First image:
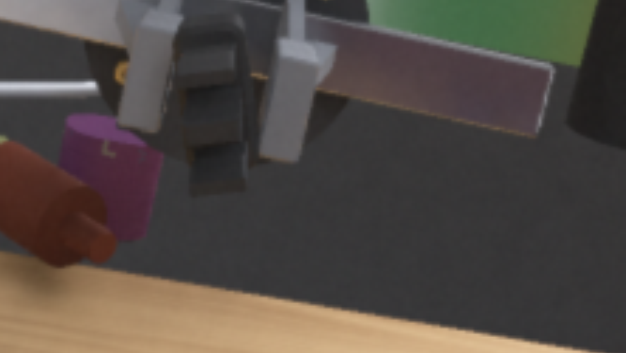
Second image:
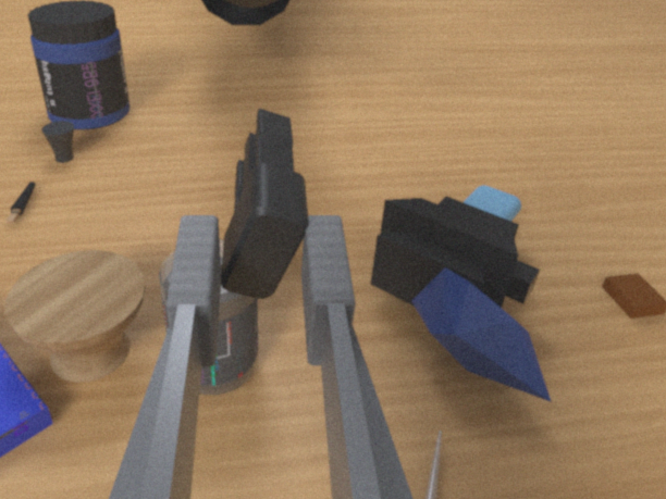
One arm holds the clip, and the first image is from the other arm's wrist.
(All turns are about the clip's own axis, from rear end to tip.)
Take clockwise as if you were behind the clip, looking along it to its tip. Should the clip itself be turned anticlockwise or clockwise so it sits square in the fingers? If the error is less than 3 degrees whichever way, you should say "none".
Anticlockwise
